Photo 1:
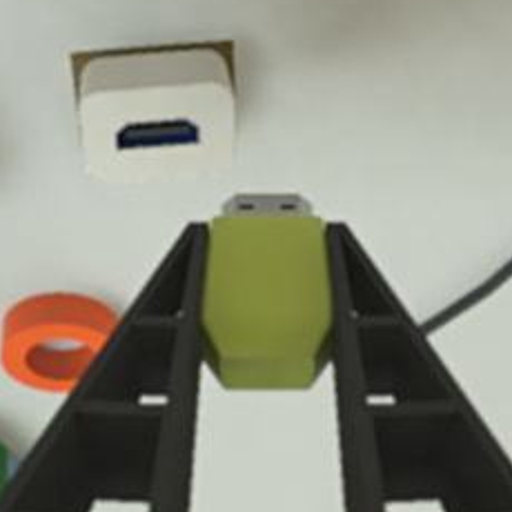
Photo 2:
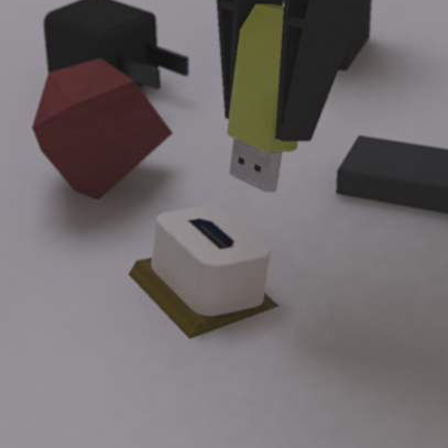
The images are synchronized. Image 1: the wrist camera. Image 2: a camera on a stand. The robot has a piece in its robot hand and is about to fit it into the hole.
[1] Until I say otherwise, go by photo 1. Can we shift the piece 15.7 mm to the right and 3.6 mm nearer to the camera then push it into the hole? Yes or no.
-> No. That move goes the wrong way. Swing the piece's tail end 8.5° to the right and 7.7° further from the camera, pivoting on its leading end. Move the piece 15.7 mm to the left and 3.6 mm nearer to the camera. Then slide it straight in.
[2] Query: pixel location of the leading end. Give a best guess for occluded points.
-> [267, 205]
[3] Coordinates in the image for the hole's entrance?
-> [157, 133]
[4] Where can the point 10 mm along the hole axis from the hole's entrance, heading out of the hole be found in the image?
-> [160, 165]
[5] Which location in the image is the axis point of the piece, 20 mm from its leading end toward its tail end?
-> [267, 281]
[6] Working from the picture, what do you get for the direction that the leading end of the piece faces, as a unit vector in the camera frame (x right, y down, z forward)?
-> [0.00, -0.48, 0.88]
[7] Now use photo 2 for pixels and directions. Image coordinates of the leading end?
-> [255, 183]
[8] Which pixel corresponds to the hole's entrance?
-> [213, 233]
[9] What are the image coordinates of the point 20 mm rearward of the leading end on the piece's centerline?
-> [267, 93]
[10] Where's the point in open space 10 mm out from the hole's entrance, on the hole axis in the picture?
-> [217, 195]
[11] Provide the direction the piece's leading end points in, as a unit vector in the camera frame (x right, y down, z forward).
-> [-0.09, 0.96, 0.25]
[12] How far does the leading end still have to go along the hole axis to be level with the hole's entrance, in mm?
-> 21.1 mm
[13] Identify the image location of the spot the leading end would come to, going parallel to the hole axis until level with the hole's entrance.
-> [243, 266]
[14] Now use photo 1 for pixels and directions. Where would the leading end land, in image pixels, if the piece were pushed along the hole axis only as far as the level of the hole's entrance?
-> [247, 135]
